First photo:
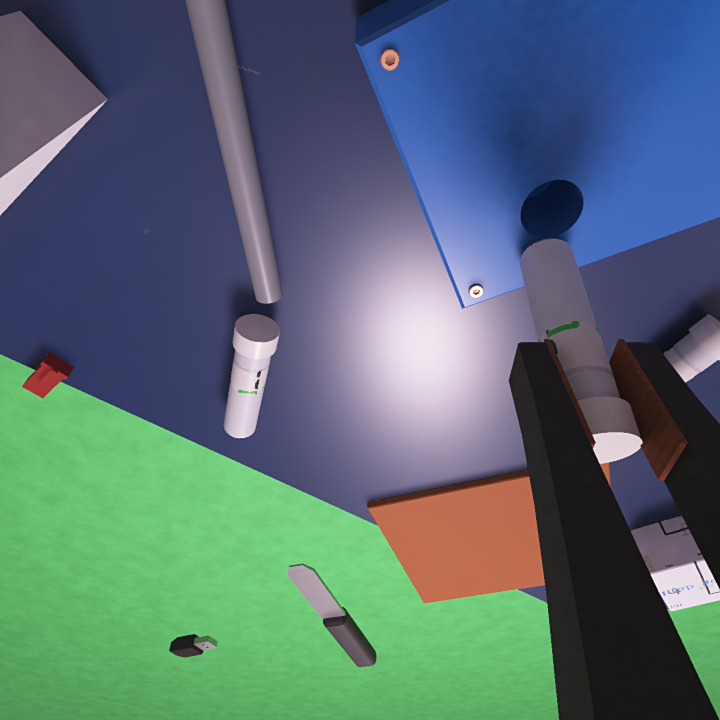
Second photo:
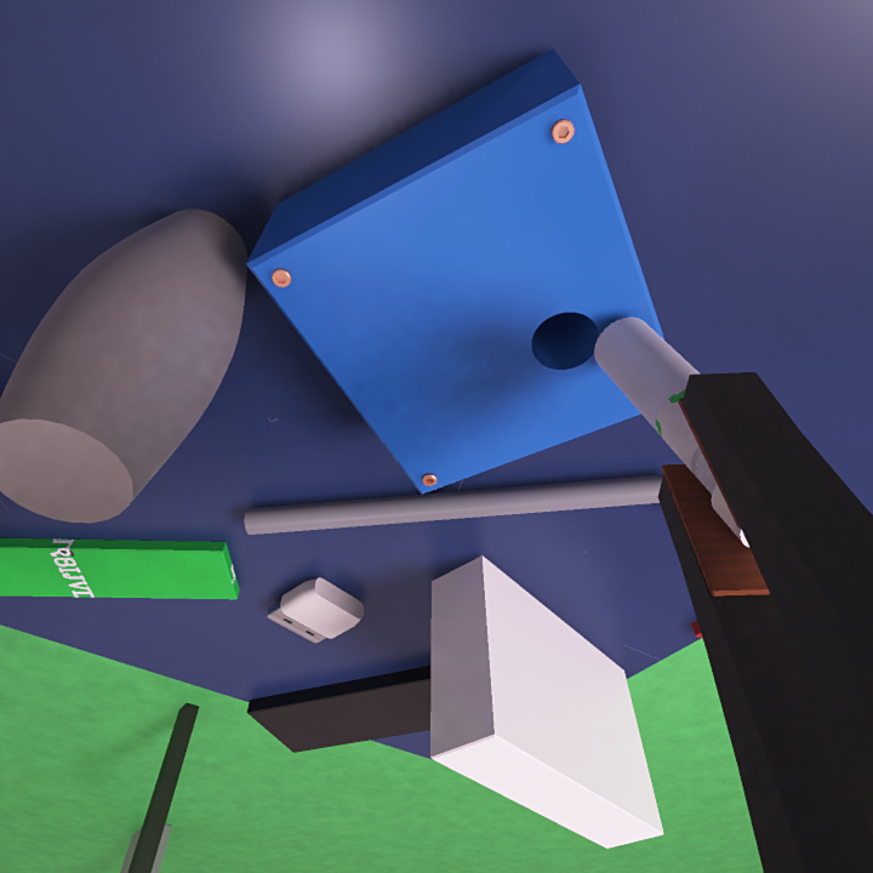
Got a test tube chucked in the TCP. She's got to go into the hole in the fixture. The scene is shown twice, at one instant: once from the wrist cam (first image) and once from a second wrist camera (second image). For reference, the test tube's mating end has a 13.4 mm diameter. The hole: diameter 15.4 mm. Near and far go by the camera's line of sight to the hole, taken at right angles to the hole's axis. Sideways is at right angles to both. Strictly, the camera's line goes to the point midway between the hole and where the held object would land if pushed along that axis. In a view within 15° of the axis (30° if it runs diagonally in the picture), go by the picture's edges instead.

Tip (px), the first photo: (545, 255)
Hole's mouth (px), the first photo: (551, 209)
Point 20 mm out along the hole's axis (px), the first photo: (577, 248)
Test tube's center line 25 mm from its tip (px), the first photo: (566, 331)
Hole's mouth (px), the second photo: (565, 341)
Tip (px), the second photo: (619, 341)
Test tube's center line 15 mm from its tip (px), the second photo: (654, 378)
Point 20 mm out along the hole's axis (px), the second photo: (580, 394)
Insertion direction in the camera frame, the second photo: [0.00, -0.65, 0.76]
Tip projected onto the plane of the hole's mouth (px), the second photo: (617, 337)
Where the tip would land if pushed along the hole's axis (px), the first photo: (543, 252)

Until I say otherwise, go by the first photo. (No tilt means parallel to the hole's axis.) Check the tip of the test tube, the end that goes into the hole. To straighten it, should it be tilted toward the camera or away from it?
Away from it

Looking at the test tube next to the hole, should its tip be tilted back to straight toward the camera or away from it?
Its tip should be tilted back away from the camera.

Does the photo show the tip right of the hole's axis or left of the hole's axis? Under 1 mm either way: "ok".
Left

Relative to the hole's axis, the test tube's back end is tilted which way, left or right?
Left

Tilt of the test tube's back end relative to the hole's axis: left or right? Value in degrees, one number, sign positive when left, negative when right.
+9

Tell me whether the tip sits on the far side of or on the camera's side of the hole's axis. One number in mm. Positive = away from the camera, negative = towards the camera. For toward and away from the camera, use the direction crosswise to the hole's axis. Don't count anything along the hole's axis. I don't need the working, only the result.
+9.7

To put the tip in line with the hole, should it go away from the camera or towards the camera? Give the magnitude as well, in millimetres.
9.7 mm towards
